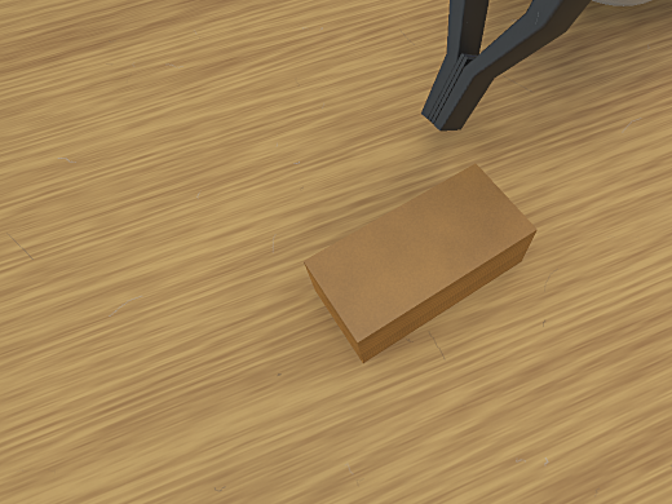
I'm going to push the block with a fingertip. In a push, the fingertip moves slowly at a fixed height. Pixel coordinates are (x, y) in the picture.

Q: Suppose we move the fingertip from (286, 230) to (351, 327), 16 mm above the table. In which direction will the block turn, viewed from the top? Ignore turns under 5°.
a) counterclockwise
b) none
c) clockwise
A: a
